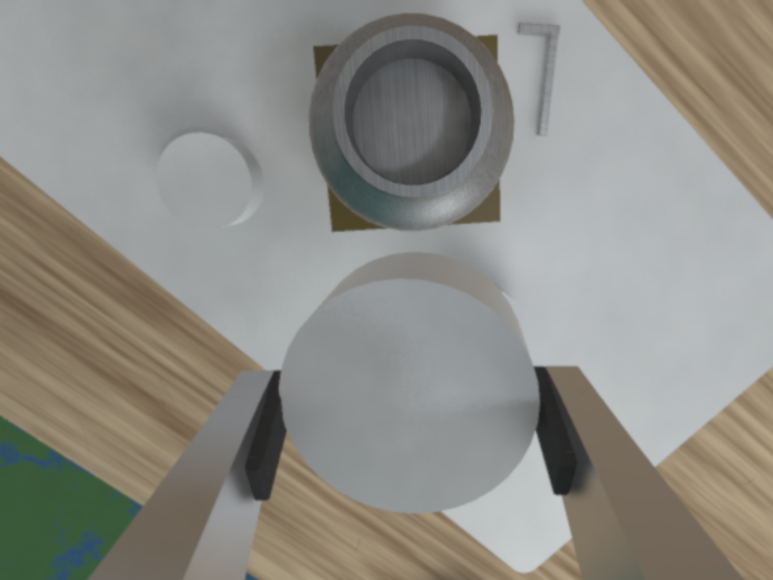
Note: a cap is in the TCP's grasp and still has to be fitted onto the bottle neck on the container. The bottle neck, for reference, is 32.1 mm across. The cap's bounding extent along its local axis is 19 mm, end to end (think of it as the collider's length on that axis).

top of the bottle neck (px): (412, 114)
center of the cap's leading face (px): (417, 355)
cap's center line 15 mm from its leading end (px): (409, 393)
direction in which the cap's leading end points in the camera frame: [0.09, -0.31, 0.95]
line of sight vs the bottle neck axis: 6°
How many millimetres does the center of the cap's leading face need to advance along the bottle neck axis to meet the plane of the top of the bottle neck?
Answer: Hard to tell when looking along the axis: probably 15 to 26 mm. A look from the side would help.
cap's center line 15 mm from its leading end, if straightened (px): (418, 389)
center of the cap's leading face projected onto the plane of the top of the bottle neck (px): (415, 325)
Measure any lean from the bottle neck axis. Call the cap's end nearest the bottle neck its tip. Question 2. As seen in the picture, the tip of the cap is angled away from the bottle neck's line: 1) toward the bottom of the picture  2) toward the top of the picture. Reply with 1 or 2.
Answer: 2
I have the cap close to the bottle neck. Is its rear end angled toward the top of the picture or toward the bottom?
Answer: Bottom
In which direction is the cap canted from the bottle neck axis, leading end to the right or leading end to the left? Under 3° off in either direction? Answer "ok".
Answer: right
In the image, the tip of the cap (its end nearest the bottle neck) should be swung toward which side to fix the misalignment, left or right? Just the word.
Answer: left
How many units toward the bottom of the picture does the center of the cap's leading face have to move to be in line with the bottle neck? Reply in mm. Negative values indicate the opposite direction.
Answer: -42
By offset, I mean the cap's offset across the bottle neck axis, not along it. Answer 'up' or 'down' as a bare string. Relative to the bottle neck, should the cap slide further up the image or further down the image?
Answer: up
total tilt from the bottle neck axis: 6°
